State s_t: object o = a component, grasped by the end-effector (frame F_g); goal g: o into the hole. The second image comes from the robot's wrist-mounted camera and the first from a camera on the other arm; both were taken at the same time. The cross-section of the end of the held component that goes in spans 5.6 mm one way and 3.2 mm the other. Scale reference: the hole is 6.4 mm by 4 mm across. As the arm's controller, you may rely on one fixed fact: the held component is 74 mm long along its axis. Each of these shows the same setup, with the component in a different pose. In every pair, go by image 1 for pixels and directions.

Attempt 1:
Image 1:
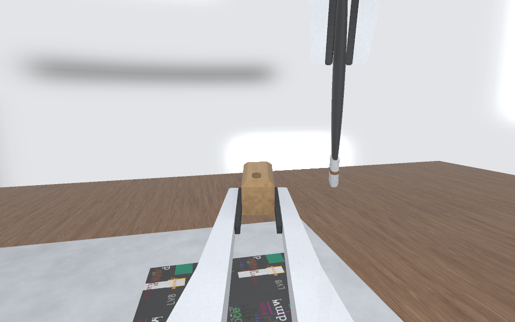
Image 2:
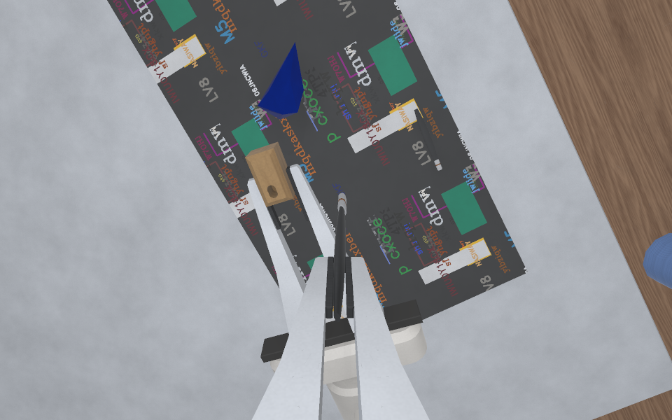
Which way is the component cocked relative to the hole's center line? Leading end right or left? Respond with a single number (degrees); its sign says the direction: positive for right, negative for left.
3

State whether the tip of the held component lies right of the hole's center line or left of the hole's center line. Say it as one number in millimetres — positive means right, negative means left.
32.2

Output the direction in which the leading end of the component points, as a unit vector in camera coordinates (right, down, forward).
[0.09, 0.87, 0.48]

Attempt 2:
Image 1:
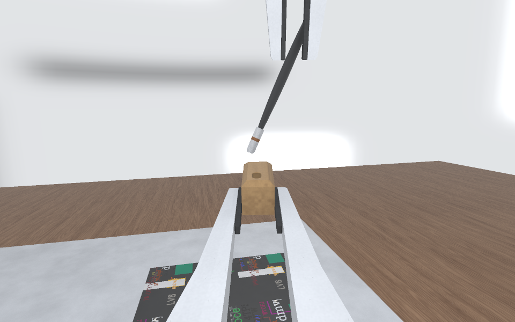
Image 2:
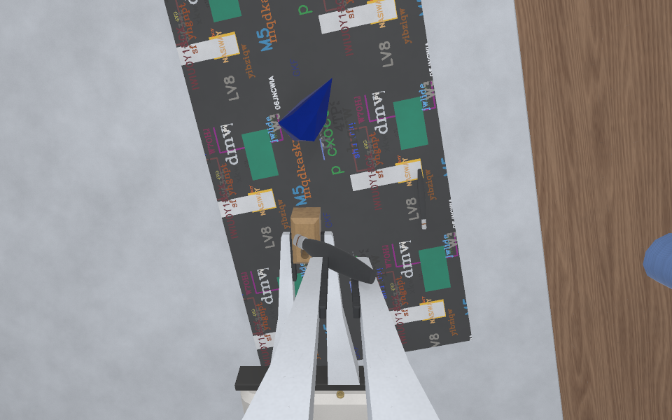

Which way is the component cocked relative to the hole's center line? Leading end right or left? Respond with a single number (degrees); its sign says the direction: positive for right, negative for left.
-25

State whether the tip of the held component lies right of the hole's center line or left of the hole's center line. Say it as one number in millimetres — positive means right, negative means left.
-2.9

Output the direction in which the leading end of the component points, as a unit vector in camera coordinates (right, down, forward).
[-0.40, 0.91, 0.06]

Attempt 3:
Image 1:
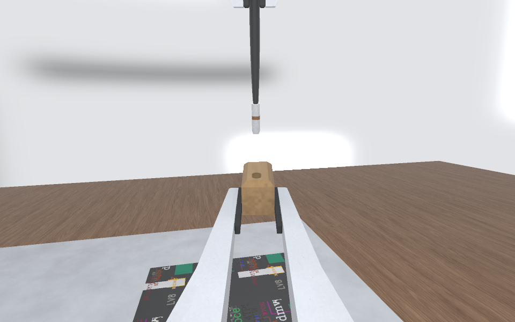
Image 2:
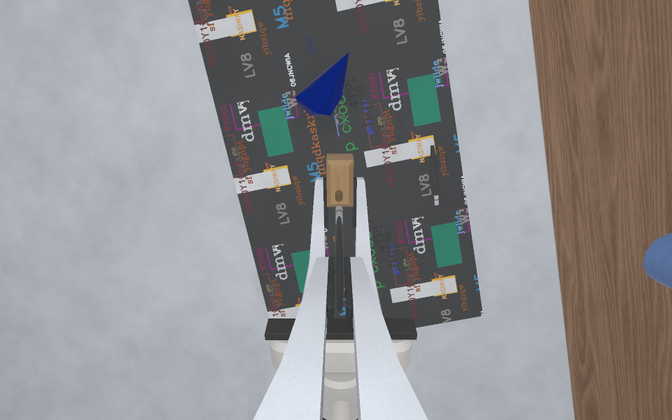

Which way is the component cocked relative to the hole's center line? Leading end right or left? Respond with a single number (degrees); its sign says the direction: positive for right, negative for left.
0

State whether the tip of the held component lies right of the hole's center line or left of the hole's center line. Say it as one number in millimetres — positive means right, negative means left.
0.0

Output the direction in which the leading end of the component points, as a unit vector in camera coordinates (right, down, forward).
[0.01, 0.93, 0.36]

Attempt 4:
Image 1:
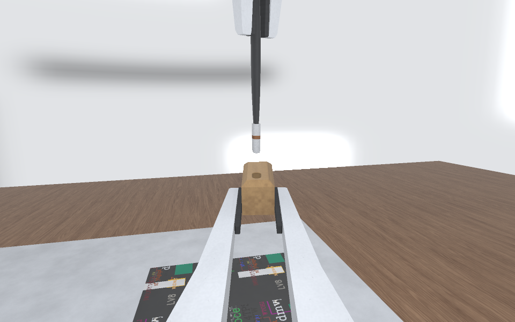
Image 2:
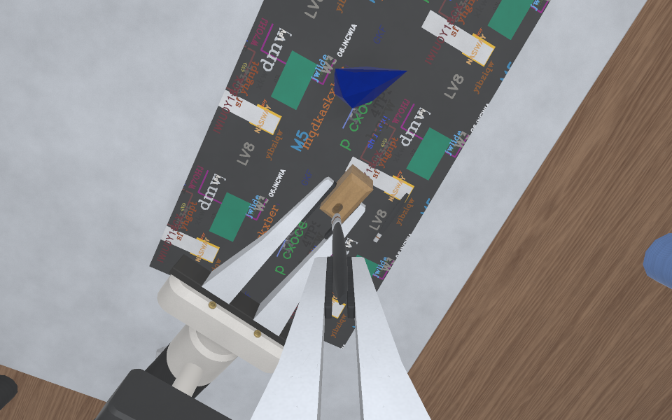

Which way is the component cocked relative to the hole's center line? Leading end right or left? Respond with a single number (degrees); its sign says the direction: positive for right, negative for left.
0

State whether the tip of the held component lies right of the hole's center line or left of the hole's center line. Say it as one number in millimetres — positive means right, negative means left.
0.0

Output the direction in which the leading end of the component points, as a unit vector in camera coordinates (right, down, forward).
[0.00, 0.98, 0.21]
